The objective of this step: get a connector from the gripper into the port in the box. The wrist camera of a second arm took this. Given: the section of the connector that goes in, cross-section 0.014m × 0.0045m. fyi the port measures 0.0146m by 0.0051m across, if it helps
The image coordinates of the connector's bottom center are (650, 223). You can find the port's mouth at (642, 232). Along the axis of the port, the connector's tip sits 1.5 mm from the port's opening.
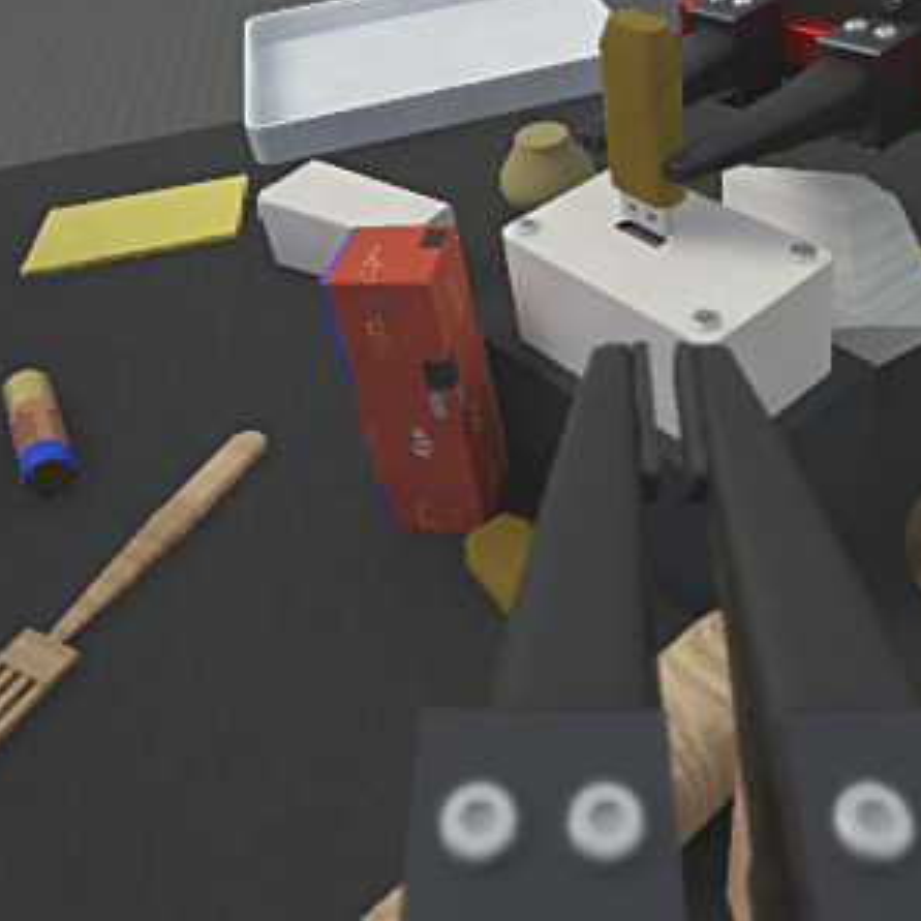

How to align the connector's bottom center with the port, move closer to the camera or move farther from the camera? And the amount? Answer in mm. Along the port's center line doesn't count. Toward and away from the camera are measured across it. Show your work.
Bottom at (650, 223), port at (642, 232)
Gap along the axis ≈ 1.5 mm
Pushed straight in, it lands at (651, 229)
Its miss has a component of 2.4 px farther from the camera
Scale that way ≈ 2.34 px/mm
Offset = 2.4 / 2.34 = 1.0 mm
Answer: closer, 1.0 mm

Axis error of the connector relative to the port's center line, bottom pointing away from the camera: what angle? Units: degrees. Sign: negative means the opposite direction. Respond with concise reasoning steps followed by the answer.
If it were straight, the connector would be seen about 58° from end-on
It's seen about 56° from end-on
Its top leans 58 - 56 = 2° closer to the camera, so its bottom points farther from the camera
Answer: 2
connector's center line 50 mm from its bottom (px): (637, 22)
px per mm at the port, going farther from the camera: 2.3
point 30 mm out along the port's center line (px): (630, 116)
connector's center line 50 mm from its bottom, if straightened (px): (631, 19)
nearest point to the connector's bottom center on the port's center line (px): (641, 226)
